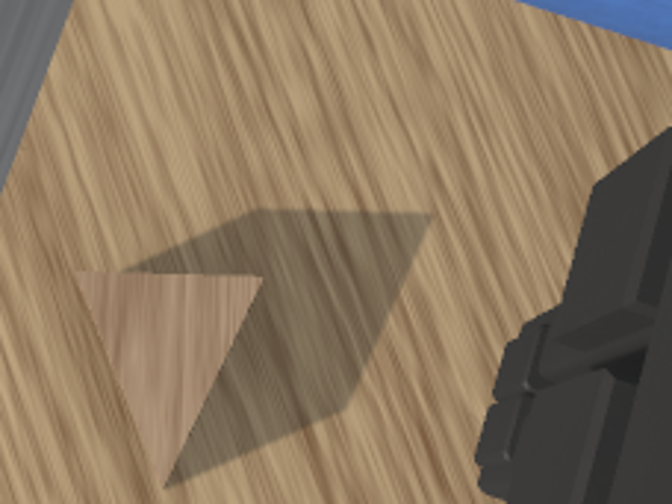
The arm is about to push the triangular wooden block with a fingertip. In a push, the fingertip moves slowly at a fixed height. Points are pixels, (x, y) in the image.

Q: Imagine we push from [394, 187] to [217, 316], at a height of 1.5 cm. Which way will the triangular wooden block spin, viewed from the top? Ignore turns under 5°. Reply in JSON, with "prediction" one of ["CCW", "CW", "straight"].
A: {"prediction": "straight"}
